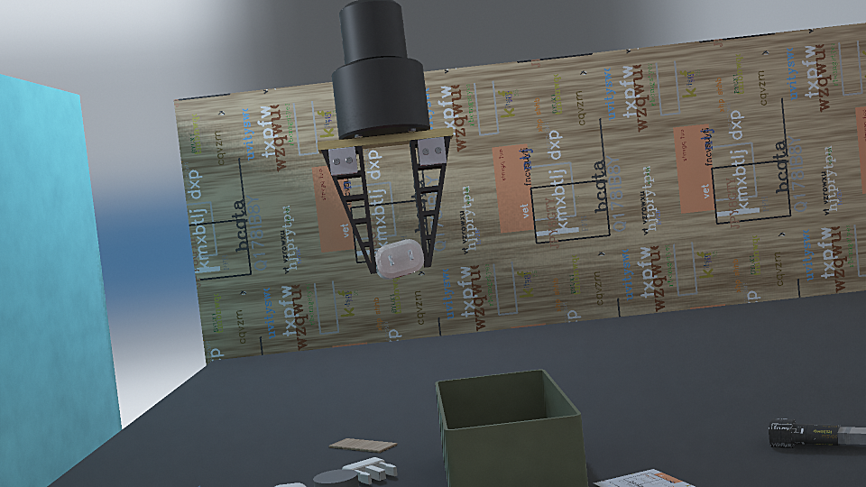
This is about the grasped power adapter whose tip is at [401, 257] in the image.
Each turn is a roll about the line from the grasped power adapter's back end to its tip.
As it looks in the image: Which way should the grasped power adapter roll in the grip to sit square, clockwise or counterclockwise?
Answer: Clockwise
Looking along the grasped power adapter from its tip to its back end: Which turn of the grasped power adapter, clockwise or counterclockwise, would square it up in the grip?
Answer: Clockwise
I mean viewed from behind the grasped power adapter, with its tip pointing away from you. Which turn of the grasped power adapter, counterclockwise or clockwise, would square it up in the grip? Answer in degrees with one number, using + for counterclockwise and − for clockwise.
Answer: 9.0
